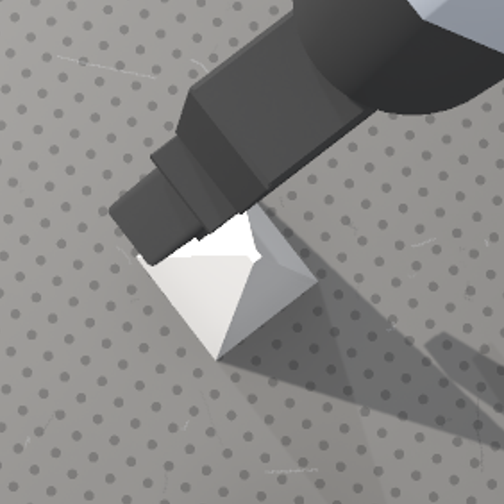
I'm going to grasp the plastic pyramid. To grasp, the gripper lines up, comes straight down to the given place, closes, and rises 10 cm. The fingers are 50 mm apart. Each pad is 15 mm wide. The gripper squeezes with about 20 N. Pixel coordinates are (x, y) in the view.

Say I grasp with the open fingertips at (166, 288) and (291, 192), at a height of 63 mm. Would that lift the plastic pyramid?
Yes.
